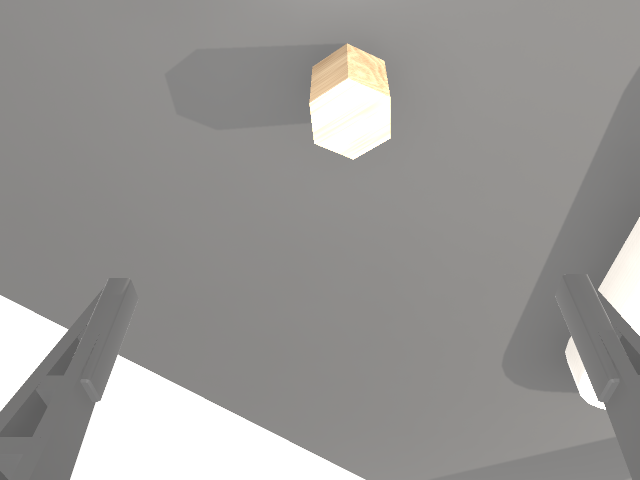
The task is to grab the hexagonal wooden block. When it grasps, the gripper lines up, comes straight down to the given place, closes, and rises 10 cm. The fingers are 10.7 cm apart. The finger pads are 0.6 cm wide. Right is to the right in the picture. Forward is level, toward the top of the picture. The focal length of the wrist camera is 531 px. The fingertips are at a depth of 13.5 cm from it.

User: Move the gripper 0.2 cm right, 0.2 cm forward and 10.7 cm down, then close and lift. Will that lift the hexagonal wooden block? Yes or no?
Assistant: Yes

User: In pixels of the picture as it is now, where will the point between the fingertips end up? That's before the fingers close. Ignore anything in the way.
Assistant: (347, 89)

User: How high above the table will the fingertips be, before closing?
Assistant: 1.9 cm
